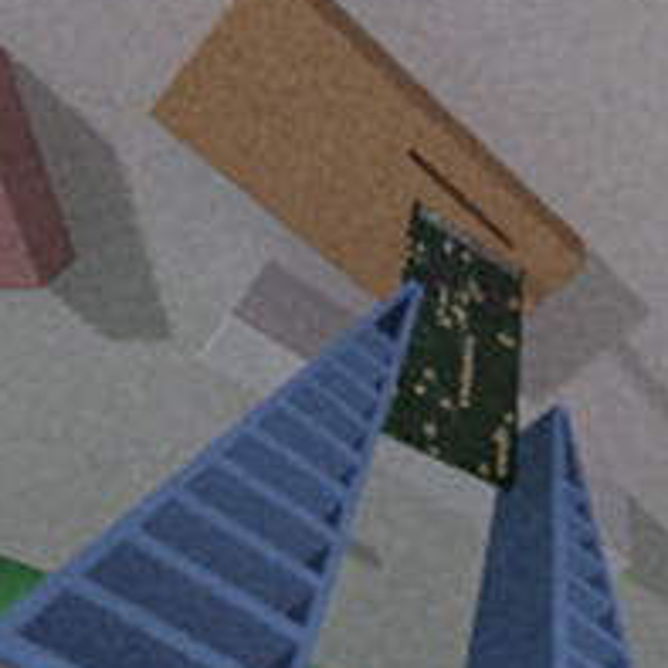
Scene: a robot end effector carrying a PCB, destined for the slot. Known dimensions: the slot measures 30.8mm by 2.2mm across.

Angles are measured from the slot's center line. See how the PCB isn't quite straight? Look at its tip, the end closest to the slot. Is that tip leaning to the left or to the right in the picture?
Left
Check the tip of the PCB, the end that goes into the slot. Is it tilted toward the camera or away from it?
Toward the camera
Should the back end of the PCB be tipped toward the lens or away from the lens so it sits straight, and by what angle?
Toward the lens, 18.7°
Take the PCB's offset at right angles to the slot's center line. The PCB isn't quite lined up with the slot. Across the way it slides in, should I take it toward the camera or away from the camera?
toward
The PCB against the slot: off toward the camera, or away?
away
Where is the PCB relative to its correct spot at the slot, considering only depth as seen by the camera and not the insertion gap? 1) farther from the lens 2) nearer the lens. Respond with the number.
1
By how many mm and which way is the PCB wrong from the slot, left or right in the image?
4 mm right
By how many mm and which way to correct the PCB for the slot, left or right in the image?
4 mm left
